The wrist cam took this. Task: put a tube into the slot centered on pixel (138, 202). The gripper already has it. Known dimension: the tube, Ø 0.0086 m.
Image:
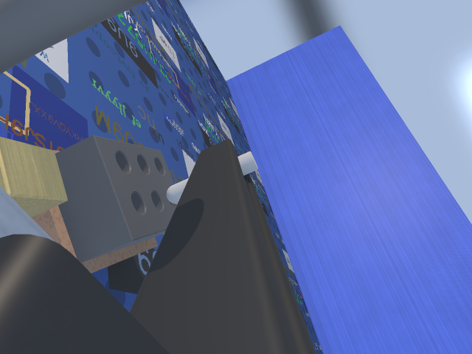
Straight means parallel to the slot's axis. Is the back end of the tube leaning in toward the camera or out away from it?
away
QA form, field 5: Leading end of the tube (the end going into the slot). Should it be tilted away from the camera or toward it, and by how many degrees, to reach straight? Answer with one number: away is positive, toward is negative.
4°
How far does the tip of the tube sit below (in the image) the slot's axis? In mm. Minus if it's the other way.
3.0
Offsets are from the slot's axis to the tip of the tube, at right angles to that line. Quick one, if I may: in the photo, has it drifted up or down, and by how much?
Down, 3.0 mm
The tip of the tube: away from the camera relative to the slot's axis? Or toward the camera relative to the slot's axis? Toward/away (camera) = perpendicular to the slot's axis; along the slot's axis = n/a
Away
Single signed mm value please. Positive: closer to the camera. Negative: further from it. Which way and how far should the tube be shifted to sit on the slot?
6.8
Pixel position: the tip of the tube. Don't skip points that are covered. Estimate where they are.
x=167, y=197
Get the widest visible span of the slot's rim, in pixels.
23 px
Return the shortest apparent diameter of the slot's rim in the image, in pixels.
11 px
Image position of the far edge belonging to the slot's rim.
x=143, y=200
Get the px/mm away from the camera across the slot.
1.1
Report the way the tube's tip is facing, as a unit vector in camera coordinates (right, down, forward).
[-0.91, 0.39, 0.11]
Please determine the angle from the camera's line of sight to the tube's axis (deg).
72°
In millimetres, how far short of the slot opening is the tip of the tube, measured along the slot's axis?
10.2 mm
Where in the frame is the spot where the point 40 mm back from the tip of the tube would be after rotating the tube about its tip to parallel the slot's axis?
x=249, y=162
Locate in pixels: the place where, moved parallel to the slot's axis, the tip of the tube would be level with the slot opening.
x=148, y=206
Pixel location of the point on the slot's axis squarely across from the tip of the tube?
x=159, y=193
